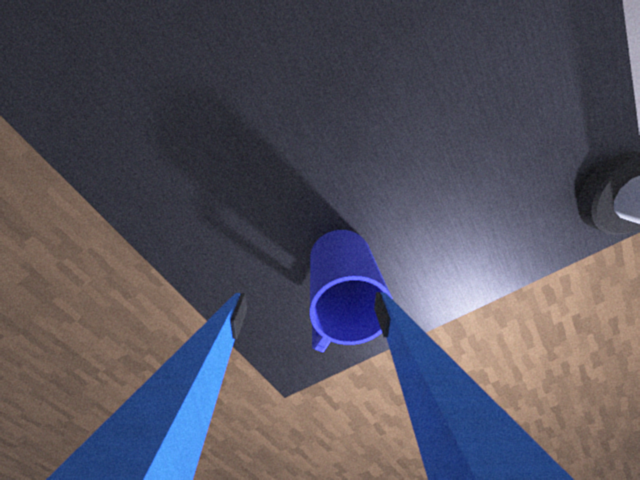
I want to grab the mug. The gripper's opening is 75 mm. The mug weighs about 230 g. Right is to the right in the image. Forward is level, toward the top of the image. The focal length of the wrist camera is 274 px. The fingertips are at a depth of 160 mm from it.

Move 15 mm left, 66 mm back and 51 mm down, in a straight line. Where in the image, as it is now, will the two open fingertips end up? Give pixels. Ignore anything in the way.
[250, 329] and [338, 328]

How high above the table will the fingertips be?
113 mm

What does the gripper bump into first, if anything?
Nothing

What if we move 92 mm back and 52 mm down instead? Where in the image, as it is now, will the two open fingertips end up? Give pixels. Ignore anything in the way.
[270, 351] and [354, 350]

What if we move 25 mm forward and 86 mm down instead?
[265, 213] and [355, 213]

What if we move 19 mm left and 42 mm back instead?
[222, 355] and [340, 354]

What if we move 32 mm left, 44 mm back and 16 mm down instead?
[211, 341] and [319, 339]

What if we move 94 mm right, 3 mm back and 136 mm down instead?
[365, 223] and [436, 224]

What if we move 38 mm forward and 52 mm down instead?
[256, 211] and [363, 211]

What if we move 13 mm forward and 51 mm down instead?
[259, 243] and [361, 243]

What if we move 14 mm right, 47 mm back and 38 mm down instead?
[281, 321] and [377, 320]
